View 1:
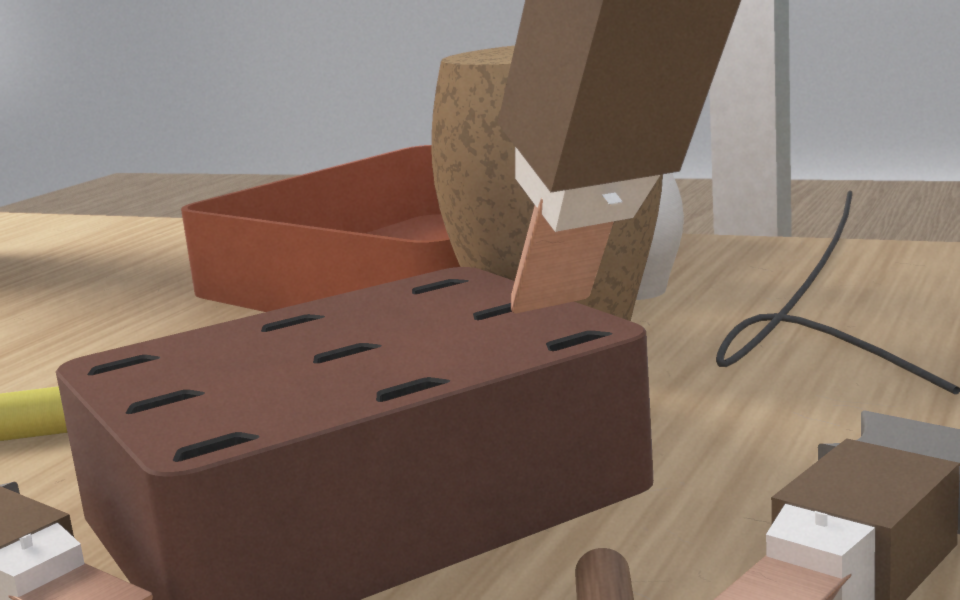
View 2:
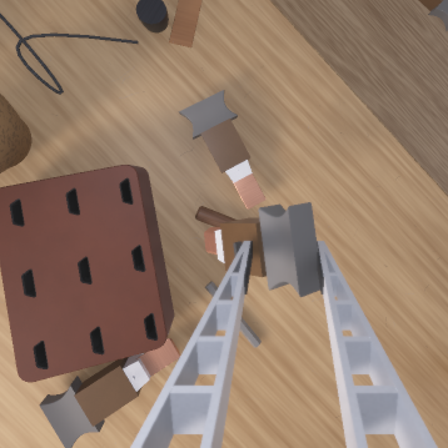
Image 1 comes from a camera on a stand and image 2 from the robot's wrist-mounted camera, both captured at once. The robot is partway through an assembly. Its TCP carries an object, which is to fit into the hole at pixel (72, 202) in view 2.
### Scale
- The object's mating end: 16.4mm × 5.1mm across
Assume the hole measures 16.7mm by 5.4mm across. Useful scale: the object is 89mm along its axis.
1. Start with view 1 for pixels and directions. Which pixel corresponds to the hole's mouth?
(500, 310)

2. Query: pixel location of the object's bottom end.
(545, 297)

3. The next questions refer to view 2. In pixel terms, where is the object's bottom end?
(208, 241)

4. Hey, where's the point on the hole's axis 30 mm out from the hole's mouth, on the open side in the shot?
(53, 205)

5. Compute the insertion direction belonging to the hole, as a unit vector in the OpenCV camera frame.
[-0.16, 0.08, 0.98]

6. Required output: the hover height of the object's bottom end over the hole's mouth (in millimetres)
30 mm

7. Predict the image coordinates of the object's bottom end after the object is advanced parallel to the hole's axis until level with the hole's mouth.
(209, 234)

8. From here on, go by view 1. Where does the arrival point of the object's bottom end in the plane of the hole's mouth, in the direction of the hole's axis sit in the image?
(556, 447)

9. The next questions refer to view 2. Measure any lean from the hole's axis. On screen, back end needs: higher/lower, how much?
Lower, 5°

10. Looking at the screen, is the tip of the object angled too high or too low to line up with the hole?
Too low

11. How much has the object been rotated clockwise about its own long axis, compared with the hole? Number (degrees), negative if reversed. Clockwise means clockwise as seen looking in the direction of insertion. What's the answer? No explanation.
5

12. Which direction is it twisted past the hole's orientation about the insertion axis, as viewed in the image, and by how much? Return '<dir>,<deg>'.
clockwise,5

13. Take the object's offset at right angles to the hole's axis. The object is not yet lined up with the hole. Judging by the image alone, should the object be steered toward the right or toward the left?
Toward the left

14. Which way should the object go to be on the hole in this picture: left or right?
left

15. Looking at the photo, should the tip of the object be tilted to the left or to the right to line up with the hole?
To the right.

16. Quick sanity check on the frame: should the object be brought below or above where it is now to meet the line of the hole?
Above

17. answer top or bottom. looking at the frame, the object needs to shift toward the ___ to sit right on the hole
top

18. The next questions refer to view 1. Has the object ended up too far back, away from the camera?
No

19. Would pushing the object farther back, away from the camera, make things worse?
No
